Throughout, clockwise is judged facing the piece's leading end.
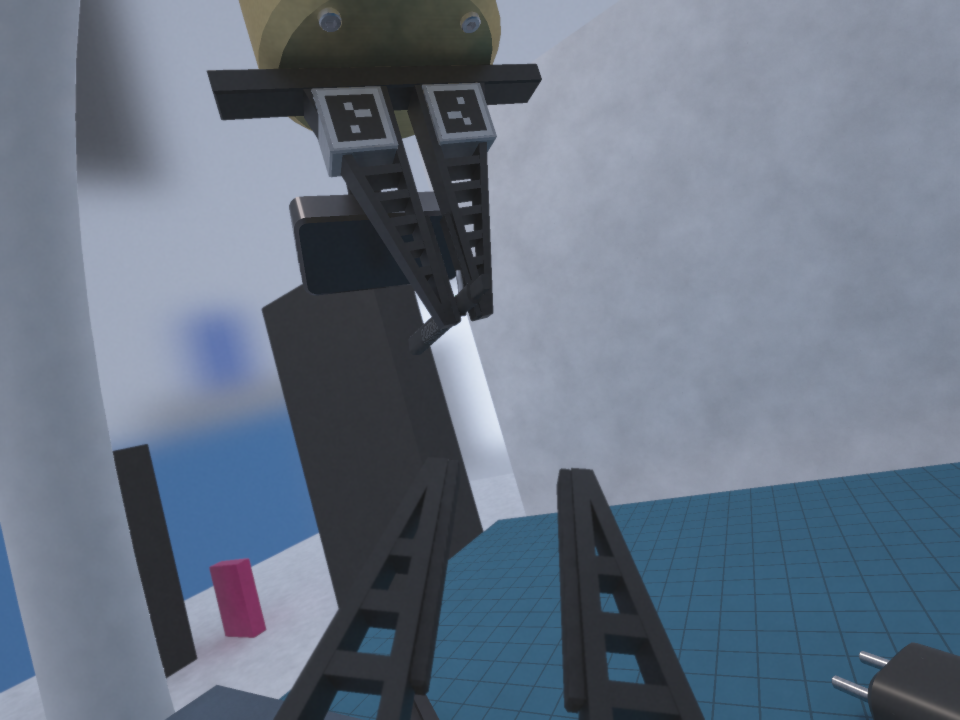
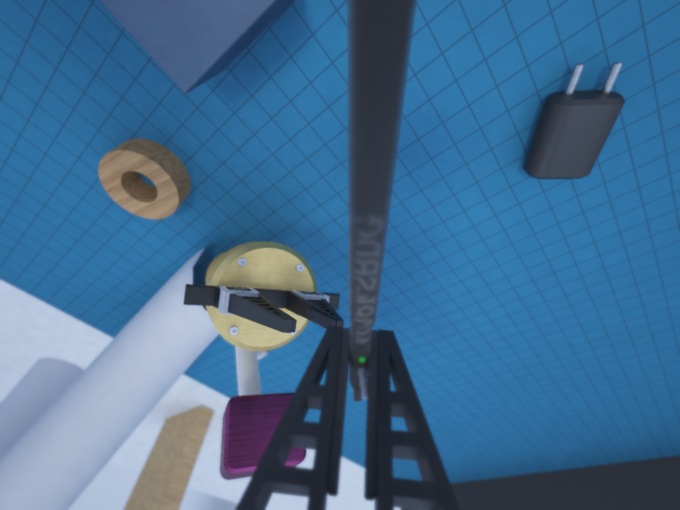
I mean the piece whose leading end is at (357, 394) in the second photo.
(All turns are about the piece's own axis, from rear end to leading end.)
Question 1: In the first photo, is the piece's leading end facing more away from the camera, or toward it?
toward
